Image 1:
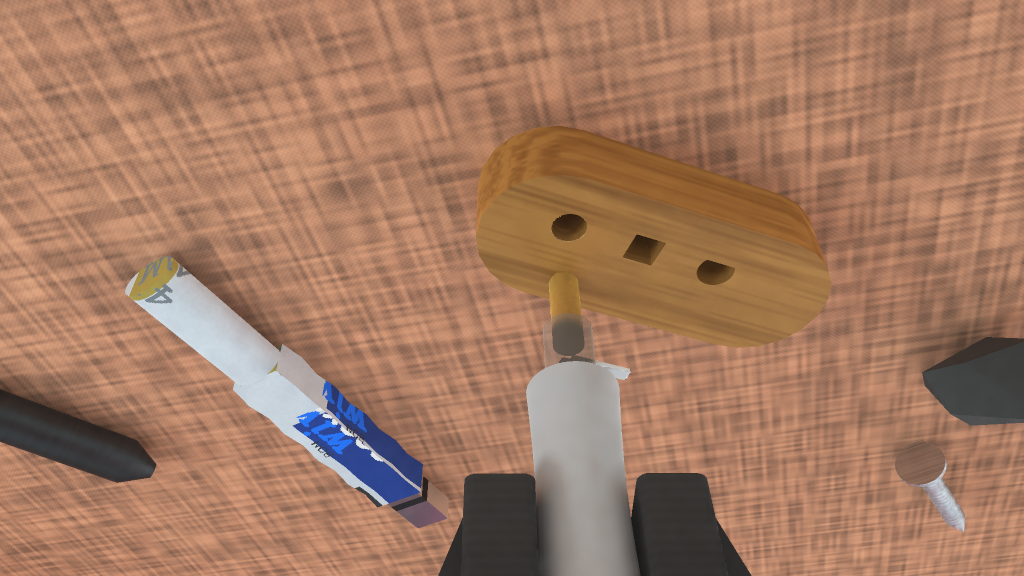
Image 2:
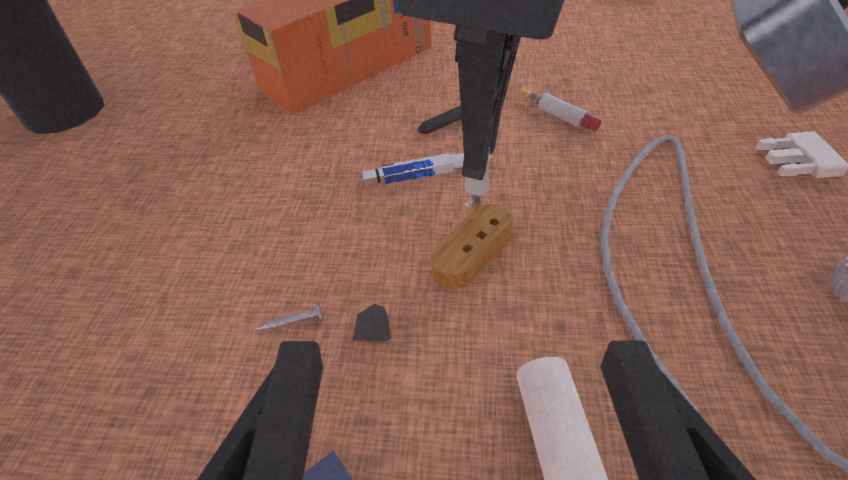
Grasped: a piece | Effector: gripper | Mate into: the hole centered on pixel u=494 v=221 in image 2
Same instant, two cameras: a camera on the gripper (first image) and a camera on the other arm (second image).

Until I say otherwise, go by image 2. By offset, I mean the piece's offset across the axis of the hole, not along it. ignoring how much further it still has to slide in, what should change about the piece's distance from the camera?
make it closer
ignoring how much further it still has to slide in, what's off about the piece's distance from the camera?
it's too far
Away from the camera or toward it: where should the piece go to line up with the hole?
Toward it
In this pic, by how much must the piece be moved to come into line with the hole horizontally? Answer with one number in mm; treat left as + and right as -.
-9.9 mm
